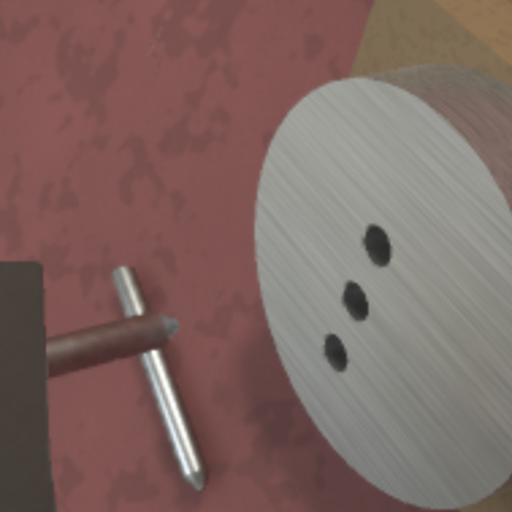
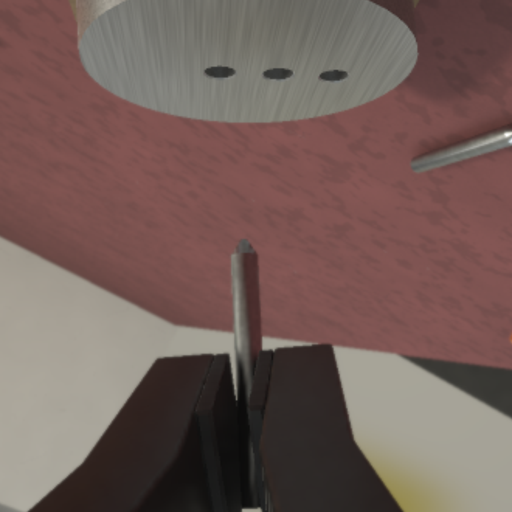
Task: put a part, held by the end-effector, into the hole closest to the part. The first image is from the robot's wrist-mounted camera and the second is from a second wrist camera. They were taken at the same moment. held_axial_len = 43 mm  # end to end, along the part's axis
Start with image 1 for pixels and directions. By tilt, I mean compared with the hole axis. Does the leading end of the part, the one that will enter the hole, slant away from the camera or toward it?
away
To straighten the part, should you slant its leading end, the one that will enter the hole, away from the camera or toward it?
toward
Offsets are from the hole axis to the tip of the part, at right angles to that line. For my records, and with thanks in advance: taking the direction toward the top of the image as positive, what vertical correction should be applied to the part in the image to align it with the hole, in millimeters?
+3.2 mm
